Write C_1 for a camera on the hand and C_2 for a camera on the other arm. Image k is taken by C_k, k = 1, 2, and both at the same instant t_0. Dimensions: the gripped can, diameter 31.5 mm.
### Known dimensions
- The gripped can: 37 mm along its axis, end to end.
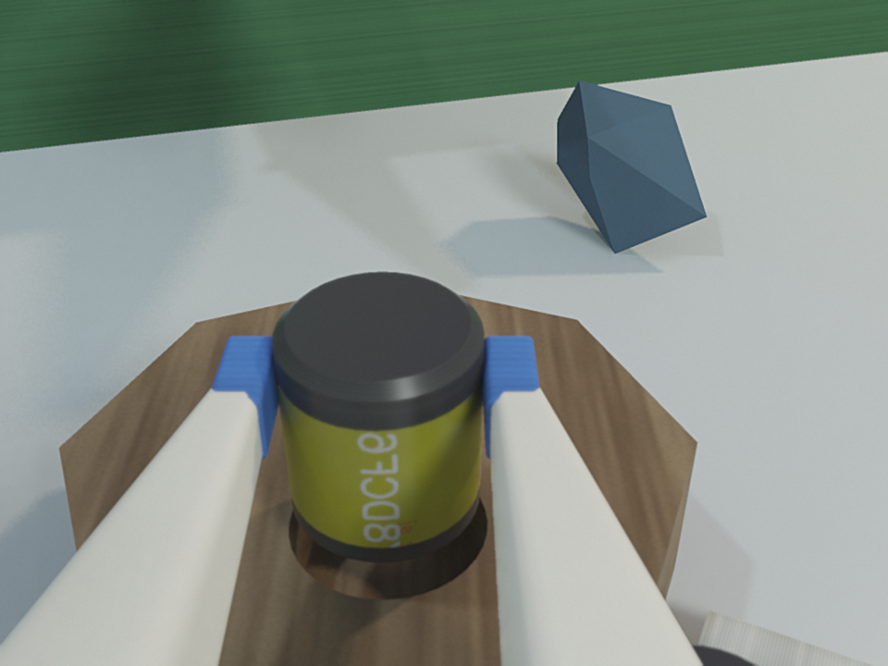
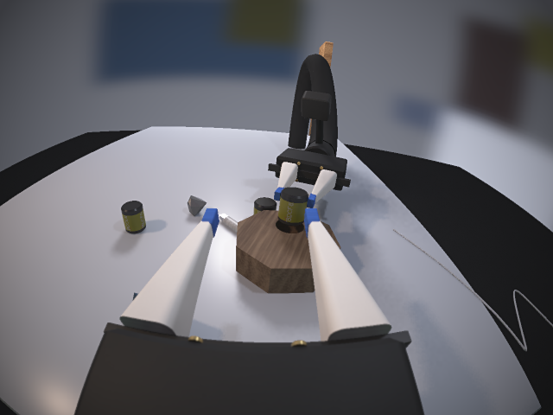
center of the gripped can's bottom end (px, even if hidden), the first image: [386, 498]
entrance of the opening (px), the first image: [388, 522]
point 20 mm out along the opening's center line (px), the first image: [384, 433]
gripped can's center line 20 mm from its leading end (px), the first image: [382, 408]
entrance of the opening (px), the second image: [289, 225]
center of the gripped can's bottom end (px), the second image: [290, 220]
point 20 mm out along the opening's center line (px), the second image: [292, 210]
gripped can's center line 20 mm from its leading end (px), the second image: [293, 205]
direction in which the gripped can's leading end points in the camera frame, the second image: [-0.11, 0.90, 0.42]
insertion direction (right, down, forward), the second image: [-0.10, 0.88, 0.46]
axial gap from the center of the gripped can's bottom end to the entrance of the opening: 6.7 mm
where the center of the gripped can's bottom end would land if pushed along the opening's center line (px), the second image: [290, 225]
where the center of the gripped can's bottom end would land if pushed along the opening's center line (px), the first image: [387, 526]
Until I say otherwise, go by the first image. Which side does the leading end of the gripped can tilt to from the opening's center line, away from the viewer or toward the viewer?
away
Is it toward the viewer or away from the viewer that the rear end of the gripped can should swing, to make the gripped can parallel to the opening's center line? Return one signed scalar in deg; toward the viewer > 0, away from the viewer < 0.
-2
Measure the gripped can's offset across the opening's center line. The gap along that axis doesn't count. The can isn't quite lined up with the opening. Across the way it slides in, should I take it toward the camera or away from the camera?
away
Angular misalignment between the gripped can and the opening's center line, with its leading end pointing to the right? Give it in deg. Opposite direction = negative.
0
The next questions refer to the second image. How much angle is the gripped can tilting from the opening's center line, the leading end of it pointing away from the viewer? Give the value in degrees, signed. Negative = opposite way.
-2
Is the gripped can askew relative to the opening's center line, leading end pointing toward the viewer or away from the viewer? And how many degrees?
2° toward
